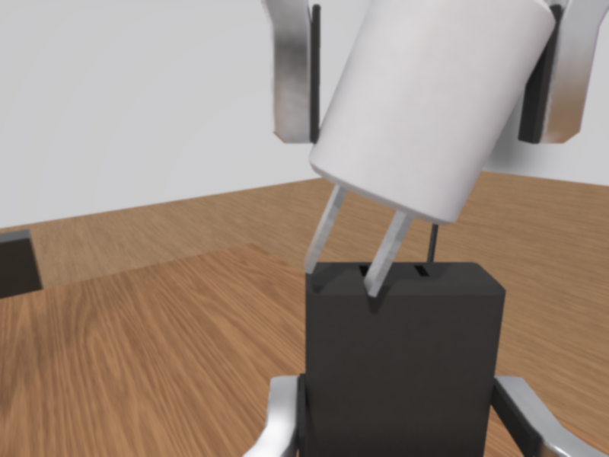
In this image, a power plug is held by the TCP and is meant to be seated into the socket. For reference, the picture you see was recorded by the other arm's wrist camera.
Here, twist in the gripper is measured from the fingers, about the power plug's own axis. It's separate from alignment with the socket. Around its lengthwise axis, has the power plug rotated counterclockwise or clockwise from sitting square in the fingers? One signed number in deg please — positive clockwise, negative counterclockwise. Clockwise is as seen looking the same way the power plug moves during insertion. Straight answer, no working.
0

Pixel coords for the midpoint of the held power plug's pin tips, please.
[338, 279]

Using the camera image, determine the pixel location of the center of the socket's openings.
[393, 270]

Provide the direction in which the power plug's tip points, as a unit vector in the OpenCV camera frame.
[-0.37, 0.89, 0.25]

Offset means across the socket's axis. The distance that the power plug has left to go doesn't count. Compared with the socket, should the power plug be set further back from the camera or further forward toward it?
Further back

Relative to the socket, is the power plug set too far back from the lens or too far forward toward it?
Too far forward toward the lens, 16.2 mm.

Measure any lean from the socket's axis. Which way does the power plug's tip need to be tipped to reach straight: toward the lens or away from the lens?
Away from the lens, by 4°.

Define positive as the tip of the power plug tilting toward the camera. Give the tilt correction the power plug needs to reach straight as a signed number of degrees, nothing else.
-4

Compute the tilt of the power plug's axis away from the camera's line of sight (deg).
71

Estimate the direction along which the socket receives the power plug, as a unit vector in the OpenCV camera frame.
[0.00, 0.96, 0.27]

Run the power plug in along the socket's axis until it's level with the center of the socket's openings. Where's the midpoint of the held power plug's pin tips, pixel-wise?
[337, 297]

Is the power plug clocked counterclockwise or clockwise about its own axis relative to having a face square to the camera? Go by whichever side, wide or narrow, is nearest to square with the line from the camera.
counterclockwise

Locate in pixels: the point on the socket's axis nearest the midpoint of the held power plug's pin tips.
[394, 254]

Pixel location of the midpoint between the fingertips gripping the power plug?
[421, 142]

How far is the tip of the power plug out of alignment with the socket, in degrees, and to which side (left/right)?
22 degrees, left

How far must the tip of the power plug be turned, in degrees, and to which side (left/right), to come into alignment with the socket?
22 degrees, right

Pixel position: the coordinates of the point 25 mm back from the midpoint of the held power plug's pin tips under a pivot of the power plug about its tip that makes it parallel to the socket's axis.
[341, 145]

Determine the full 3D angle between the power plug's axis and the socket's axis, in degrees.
22
